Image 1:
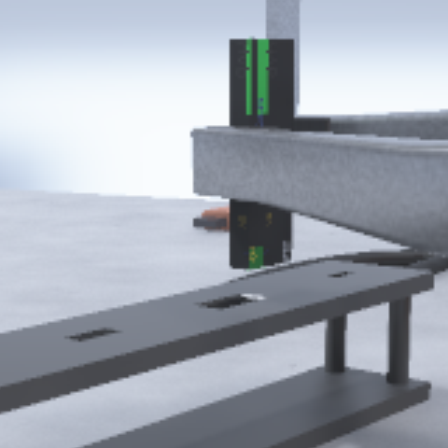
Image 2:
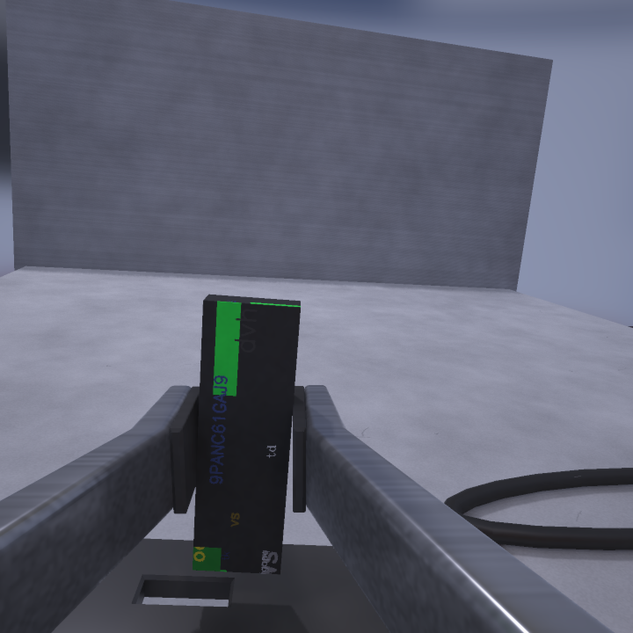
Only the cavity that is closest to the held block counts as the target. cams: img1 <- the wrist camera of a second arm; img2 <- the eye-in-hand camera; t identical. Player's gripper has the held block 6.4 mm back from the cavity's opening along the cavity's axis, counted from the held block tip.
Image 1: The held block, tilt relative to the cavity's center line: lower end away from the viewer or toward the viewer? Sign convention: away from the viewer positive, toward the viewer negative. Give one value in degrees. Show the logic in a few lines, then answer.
If it were straight, the held block would be seen about 81° from end-on
It's seen about 81° from end-on
Its tail end leans 81 - 81 = 0°
So: 0
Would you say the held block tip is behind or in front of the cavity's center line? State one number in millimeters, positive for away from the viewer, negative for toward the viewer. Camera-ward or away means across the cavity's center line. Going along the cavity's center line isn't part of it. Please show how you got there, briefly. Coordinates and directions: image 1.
Image 1: lower end at [260, 264], cavity at [232, 301]
Image 2: lower end at [238, 562], cavity at [185, 590]
Let g be the gap along the axis, d the offset away from image 1's camera, and s the offset to the right in image 1
s ≈ 5.8 mm
In image 1 it looks 7.6 mm out along the axis: 0.98 g + 0.19 d = 7.6
In image 2 it looks 8.7 mm across the axis (right is positive): 0.89 d + 0.46 s = 8.7
Solving: g = 6.4 mm, d = 6.8 mm
So: 6.8
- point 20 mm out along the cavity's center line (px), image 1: [232, 202]
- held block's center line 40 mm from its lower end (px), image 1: [262, 68]
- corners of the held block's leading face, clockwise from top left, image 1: [229, 267], [271, 259], [291, 261], [249, 270]
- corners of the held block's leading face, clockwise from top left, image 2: [197, 550], [281, 554], [280, 574], [192, 570]
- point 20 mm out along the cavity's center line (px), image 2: [189, 485]
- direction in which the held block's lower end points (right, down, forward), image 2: [-0.08, 0.98, 0.20]
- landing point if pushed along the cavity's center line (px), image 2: [236, 594]
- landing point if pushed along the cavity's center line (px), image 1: [260, 295]
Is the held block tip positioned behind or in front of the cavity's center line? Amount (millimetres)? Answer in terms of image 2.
in front, 1.6 mm
